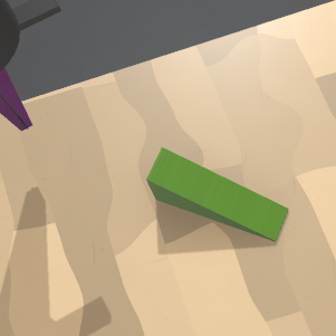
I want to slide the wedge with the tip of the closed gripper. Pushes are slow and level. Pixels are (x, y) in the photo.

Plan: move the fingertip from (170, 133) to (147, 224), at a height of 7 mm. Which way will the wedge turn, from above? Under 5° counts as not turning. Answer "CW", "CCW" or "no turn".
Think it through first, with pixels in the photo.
In the photo, it goes mostly down.
The center of mass is at (202, 192).
The push's line passes left of the center of mass.
Pushing down, left of the center of mass, turns it counterclockwise.
Answer: CCW
